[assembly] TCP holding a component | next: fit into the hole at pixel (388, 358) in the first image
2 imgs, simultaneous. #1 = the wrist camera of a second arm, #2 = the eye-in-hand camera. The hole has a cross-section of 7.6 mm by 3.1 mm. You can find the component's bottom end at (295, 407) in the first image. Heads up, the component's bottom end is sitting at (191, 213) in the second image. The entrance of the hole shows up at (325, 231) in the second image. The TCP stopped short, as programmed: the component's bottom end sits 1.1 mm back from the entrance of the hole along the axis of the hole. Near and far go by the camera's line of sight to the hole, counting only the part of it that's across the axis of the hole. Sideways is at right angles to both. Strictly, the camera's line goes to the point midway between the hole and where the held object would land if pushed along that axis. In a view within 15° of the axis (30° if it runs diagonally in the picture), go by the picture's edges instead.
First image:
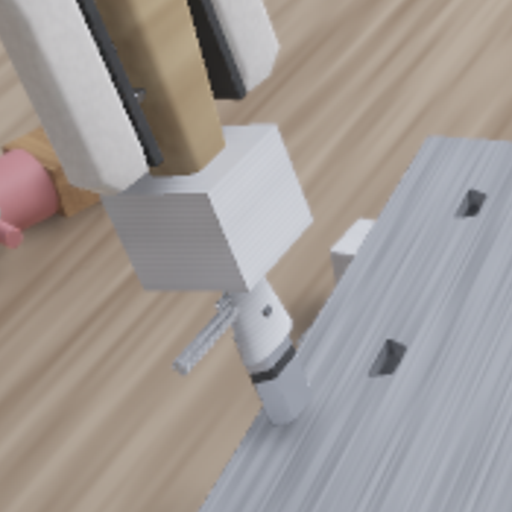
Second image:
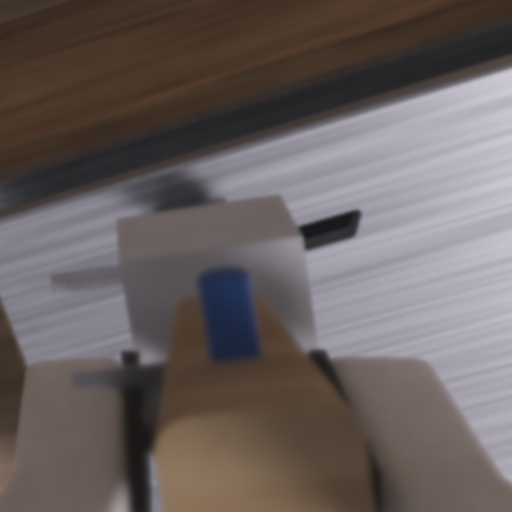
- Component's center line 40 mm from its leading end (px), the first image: (154, 81)
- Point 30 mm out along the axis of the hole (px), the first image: (352, 127)
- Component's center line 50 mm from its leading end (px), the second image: (253, 448)
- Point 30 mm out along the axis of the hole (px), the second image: (414, 411)
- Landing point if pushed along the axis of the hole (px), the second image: (189, 208)
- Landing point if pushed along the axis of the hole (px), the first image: (297, 415)
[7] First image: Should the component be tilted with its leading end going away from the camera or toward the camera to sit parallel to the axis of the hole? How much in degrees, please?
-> Away, 5 degrees
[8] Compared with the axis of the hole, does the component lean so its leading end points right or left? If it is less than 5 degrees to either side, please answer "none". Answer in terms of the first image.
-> Right
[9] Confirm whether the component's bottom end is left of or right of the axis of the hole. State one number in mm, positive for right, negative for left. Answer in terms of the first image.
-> -11.4
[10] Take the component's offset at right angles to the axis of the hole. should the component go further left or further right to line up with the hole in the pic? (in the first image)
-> further right
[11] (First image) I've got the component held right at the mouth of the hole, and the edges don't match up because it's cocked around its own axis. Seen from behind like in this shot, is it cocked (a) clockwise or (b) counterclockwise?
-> a
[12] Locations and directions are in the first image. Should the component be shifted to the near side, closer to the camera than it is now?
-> No
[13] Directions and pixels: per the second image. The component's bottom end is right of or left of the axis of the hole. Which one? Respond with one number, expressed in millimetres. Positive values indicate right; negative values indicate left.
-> -11.6
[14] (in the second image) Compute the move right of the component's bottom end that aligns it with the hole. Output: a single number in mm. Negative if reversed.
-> +11.6
